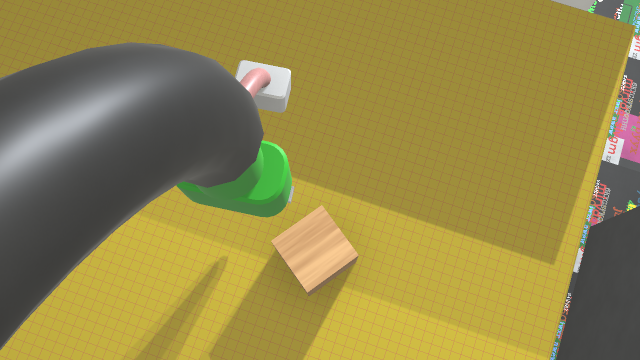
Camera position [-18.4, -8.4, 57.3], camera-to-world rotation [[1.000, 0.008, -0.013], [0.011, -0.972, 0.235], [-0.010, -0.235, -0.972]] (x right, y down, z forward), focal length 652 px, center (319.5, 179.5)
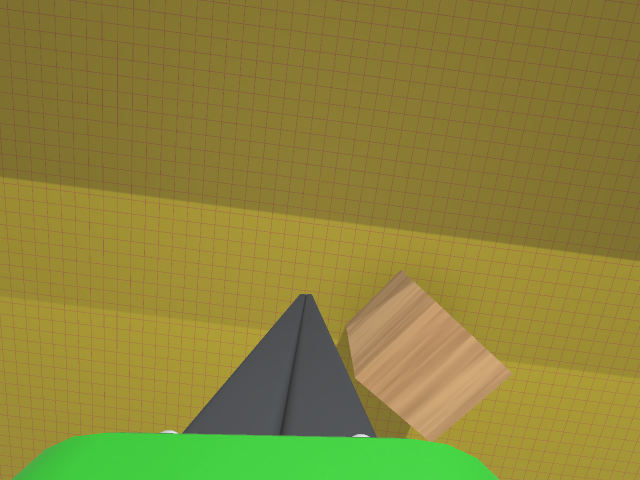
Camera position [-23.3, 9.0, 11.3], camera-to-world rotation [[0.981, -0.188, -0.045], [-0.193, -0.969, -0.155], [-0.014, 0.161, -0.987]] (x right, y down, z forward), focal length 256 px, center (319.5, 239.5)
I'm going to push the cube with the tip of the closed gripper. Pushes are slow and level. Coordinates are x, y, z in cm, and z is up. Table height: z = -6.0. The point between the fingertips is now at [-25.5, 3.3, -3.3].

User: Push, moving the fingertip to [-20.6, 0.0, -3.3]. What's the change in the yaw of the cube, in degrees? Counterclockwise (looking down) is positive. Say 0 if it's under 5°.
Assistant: 0
